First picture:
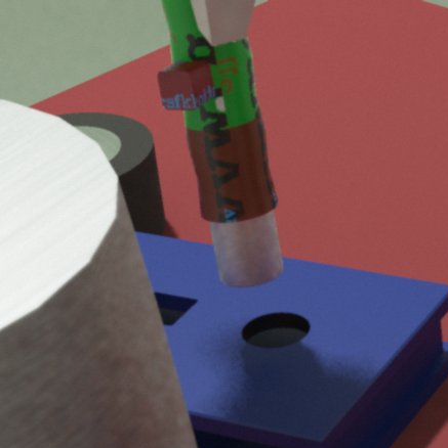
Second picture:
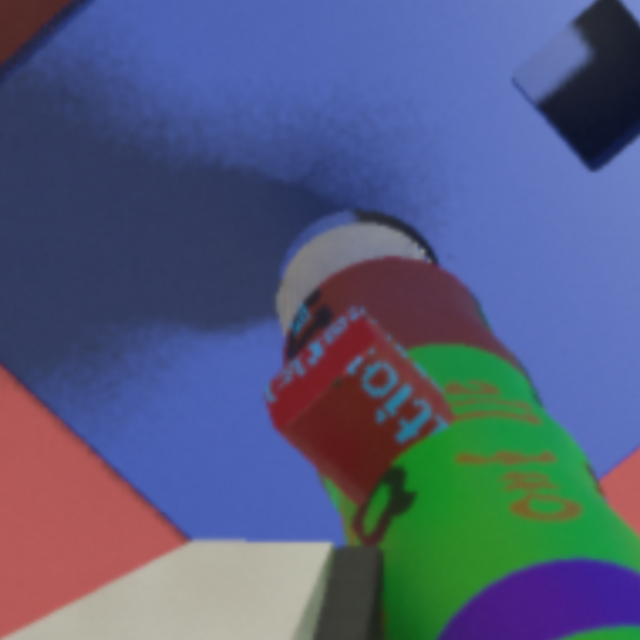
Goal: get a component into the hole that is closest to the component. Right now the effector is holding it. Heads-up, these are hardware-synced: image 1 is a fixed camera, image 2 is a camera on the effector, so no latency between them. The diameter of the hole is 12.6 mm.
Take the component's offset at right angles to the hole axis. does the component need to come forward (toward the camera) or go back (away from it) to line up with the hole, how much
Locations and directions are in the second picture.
back, 3.2 mm
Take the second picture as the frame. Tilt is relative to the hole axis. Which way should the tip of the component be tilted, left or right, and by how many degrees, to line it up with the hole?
Right, 8.4 degrees
